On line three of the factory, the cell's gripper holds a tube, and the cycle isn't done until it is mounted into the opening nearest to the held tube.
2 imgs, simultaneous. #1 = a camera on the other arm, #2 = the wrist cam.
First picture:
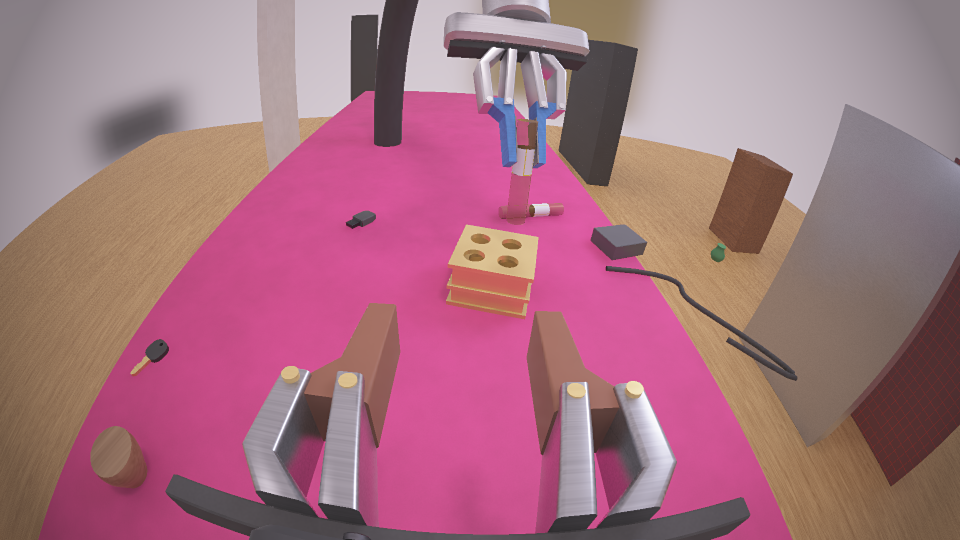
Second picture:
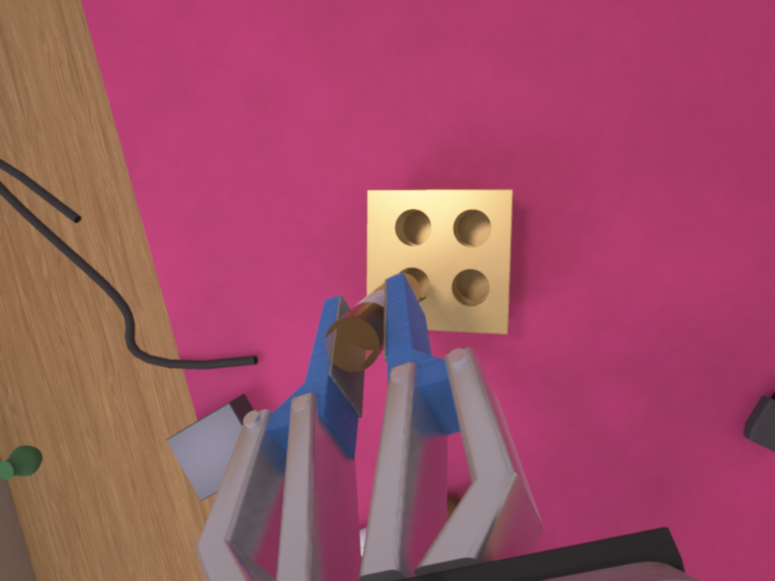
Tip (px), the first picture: [515, 221]
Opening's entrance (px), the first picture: [511, 244]
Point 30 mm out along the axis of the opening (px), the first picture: [516, 212]
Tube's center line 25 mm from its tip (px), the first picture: [519, 193]
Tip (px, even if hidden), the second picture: [402, 290]
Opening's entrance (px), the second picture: [412, 285]
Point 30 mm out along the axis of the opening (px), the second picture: [399, 293]
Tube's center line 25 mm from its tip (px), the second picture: [391, 302]
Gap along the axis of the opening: 2.22 cm
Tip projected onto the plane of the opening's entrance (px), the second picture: [411, 285]
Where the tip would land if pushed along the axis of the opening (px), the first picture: [511, 244]
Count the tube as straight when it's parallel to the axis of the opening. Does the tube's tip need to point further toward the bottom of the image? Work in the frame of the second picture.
Yes
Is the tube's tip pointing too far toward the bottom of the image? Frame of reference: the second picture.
No
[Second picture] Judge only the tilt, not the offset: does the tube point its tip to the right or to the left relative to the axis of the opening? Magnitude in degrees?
1 deg left
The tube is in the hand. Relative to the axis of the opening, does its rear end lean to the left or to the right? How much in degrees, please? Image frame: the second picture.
1 deg right
